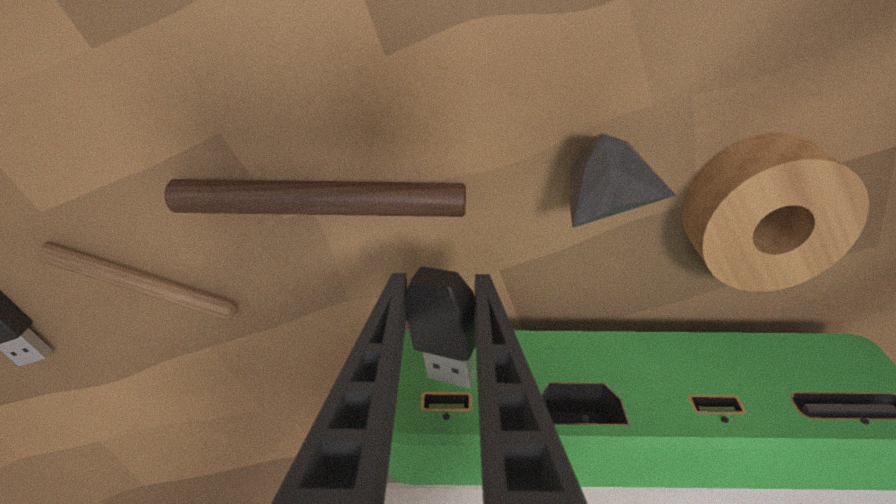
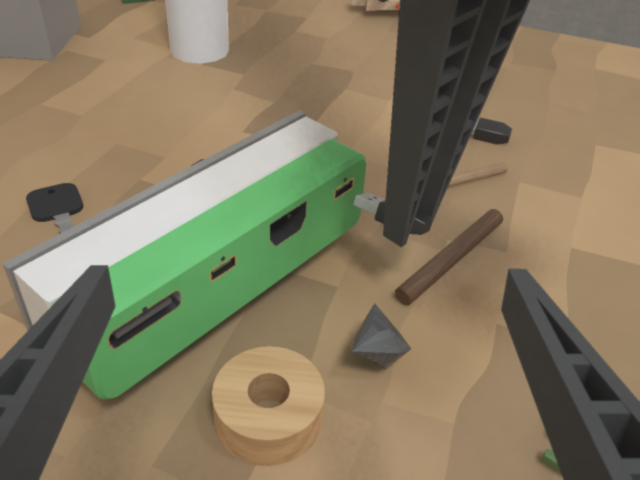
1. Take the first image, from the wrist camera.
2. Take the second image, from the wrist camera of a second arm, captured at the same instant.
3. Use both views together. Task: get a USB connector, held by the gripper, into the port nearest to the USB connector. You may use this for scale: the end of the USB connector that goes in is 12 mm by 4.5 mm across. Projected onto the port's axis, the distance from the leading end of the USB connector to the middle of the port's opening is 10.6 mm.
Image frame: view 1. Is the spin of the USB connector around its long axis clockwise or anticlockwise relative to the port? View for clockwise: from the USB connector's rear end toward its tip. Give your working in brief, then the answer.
Across its tip, its midline runs from [431, 372] to [473, 382]
Matched to the port, that would run from [429, 379] to [474, 375]
So it's rolled about 23° clockwise
=> Clockwise
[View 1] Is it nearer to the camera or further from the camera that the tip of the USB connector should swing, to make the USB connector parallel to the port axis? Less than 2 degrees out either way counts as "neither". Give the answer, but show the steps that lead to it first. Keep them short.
Tip at [451, 377]
30 mm back along its center line: [436, 288]
If it were straight, that would be at [452, 287]
The difference has a component of 1.0 px nearer to the camera
At about 2.7 px/mm, that's 1.0 / 2.7 = 0.4 mm
Its rear end leans asin(0.4 / 30) = 1° that way, so its tip points further from the camera
=> neither
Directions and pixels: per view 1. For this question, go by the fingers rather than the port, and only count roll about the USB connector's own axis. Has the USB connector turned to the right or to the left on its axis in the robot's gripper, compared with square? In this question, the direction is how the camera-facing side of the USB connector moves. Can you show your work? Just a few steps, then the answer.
Across its tip, its midline runs from [431, 372] to [473, 382]
Square in the fingers, that would run from [429, 378] to [474, 375]
So it's rolled about 23° to the left
=> Left
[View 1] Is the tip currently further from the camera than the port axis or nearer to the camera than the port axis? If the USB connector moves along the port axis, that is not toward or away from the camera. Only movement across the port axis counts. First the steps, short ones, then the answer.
View 1: tip at [451, 377], port at [446, 401]
View 2: tip at [360, 198], port at [343, 188]
Let g be the gap along the axis, d the offset away from view 1's camera, and s the offset to the right in view 1
s ≈ 1.3 mm
In view 1 it looks 6.1 mm out along the axis: 0.64 g + 0.76 d - 0.01 s = 6.1
In view 2 it looks 0.2 mm across the axis (down is positive): 0.73 d + 0.68 s = 0.2
Solving: g = 10.7 mm, d = -0.9 mm
=> Nearer
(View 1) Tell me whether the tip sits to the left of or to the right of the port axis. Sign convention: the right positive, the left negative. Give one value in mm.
+1.3
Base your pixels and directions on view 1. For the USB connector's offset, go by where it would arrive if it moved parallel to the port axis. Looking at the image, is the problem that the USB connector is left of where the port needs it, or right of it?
It's right of it.
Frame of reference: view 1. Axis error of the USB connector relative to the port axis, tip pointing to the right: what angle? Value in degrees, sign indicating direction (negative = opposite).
+7
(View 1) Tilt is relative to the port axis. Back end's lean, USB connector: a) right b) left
b
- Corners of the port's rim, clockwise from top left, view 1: [424, 394], [468, 394], [469, 408], [423, 408]
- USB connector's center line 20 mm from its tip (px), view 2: [399, 215]
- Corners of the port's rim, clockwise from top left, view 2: [335, 190], [352, 178], [352, 187], [334, 198]
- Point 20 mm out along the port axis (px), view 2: [378, 208]
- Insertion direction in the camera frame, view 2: [-0.75, -0.46, 0.48]
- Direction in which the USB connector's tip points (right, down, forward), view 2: [-0.82, -0.39, 0.41]
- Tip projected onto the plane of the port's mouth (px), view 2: [342, 188]
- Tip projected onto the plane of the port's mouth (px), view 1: [451, 404]
